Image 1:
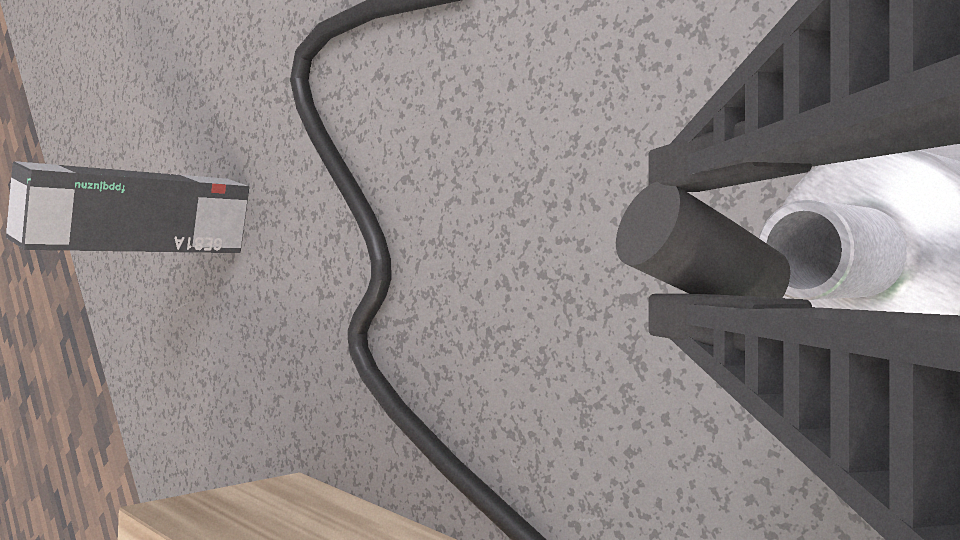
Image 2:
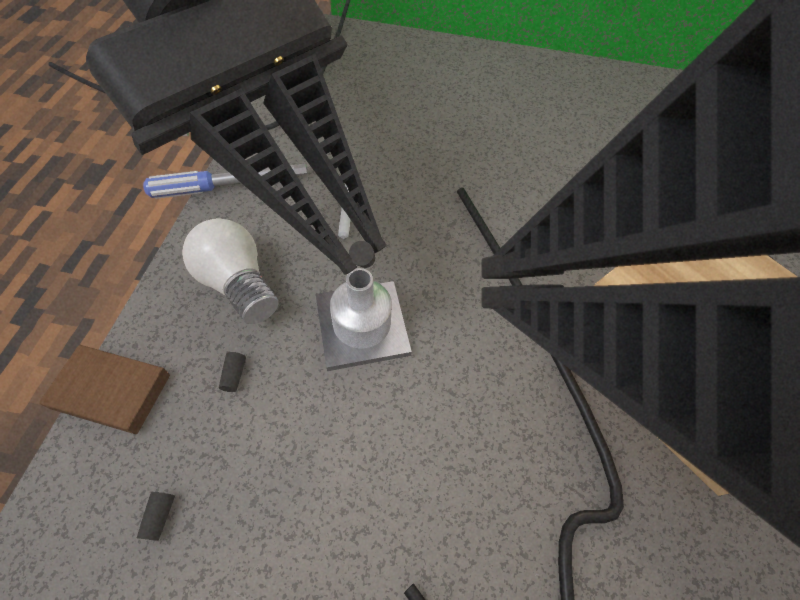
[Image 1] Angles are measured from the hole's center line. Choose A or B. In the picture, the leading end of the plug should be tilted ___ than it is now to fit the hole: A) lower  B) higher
B

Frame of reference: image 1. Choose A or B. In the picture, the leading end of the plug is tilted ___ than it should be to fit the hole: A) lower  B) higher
A

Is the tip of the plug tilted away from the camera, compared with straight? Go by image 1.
No

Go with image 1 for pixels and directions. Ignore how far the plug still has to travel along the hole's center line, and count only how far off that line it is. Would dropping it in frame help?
No

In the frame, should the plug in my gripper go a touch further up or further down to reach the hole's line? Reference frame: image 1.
up

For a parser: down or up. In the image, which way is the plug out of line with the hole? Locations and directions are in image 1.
down
